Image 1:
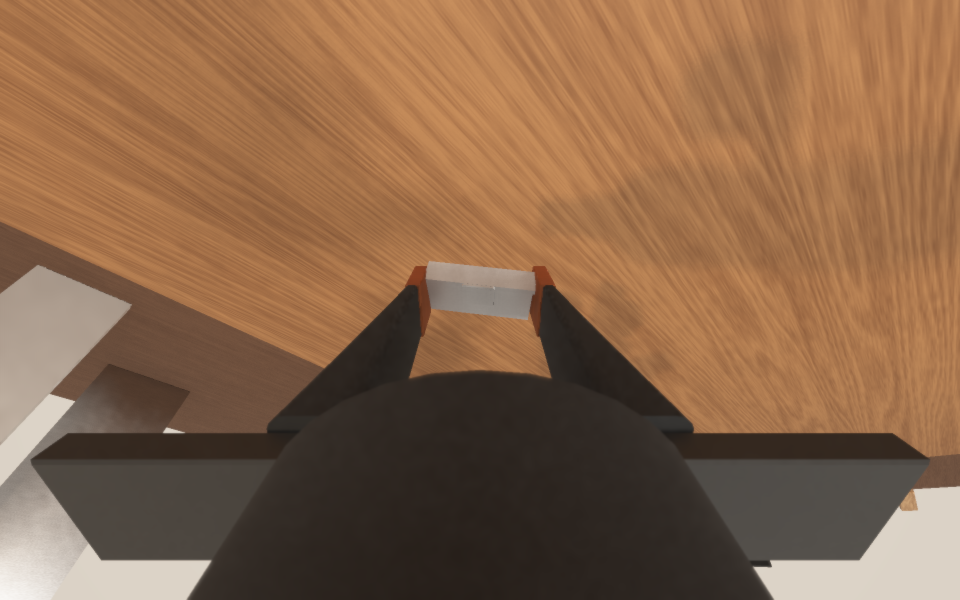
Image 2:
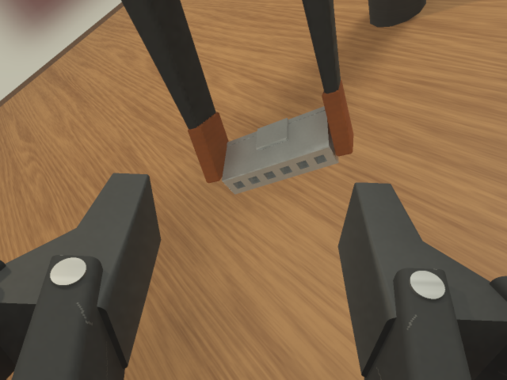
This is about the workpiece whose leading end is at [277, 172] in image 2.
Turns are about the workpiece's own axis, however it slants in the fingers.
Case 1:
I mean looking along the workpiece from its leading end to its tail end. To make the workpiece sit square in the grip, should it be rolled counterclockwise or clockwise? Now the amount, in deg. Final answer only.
clockwise, 8.2 degrees
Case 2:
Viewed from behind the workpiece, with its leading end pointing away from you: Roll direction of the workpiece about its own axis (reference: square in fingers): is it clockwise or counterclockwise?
clockwise
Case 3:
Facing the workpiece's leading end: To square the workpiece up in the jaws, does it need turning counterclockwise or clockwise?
clockwise
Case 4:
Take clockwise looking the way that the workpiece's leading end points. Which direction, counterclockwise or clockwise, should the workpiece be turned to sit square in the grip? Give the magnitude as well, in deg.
counterclockwise, 8.2 degrees
